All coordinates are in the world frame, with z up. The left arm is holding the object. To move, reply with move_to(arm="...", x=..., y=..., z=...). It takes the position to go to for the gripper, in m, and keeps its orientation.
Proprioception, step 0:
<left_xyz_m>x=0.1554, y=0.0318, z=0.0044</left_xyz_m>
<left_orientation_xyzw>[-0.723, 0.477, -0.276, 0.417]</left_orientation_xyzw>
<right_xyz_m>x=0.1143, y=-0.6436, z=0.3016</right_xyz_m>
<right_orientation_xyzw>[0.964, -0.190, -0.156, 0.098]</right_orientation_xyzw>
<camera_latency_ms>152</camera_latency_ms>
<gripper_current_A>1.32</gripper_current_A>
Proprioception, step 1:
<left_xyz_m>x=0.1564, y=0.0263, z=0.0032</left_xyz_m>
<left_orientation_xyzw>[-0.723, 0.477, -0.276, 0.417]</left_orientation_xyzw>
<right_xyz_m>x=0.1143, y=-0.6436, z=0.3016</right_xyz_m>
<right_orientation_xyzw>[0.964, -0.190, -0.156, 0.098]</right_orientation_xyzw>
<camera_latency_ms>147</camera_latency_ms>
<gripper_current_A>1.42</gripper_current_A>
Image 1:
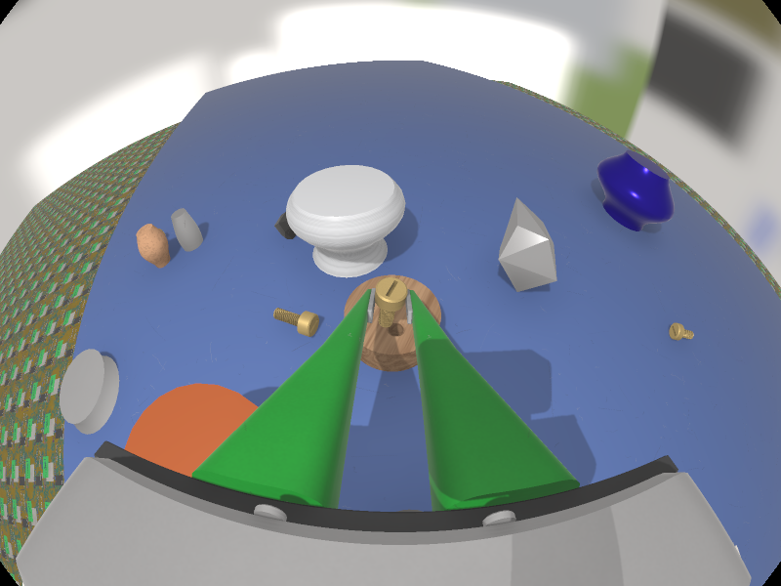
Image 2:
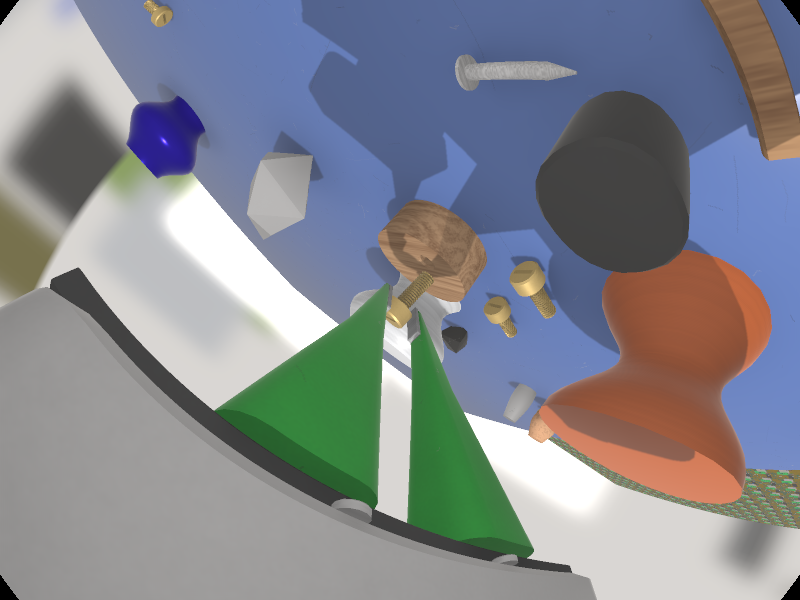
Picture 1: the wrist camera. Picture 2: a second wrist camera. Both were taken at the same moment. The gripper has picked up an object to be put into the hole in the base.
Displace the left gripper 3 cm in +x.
move_to(arm="left", x=0.1864, y=0.0263, z=0.0032)
